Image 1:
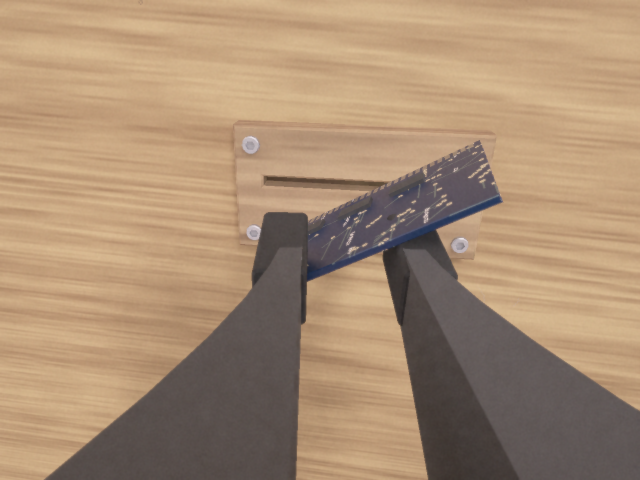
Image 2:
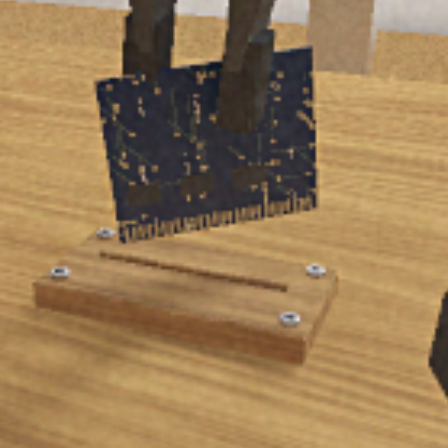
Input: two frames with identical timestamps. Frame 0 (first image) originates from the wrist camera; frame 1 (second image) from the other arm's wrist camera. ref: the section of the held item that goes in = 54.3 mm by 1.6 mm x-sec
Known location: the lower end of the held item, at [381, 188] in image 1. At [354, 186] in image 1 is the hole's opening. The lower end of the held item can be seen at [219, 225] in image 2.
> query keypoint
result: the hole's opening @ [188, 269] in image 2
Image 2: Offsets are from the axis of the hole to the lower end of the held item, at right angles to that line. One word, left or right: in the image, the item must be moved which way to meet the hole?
left

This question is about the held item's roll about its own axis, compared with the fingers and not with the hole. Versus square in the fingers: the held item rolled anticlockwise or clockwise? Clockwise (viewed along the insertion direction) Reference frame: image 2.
anticlockwise

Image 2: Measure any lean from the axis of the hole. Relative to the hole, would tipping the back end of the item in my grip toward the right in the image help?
Yes

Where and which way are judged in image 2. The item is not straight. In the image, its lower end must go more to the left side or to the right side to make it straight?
left

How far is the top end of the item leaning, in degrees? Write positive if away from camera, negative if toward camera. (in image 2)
+2.6°

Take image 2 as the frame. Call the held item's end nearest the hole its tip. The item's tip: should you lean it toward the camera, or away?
away

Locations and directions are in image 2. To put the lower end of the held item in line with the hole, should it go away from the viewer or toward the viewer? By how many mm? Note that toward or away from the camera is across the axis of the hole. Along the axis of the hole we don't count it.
toward, 1.2 mm

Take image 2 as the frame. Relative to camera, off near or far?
Far

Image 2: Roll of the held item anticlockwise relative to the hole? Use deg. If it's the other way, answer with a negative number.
+31.6

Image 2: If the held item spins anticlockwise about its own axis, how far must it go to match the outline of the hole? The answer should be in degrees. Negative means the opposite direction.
-31.6
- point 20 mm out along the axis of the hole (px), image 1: [352, 210]
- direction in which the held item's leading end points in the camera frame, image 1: [0.23, -0.41, 0.88]
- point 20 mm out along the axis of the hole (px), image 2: [189, 201]
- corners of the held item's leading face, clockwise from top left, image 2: [123, 241], [313, 207], [315, 209], [123, 243]
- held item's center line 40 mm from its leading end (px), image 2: [204, 71]
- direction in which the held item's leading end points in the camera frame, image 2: [0.13, 0.87, 0.47]
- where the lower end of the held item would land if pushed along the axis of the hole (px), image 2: [218, 268]
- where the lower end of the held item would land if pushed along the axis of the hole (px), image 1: [380, 174]

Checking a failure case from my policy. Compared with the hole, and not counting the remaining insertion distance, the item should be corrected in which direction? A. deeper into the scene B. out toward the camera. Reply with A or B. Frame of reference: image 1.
A

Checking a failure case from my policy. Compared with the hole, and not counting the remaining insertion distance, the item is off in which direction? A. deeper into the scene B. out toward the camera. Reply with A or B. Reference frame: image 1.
B
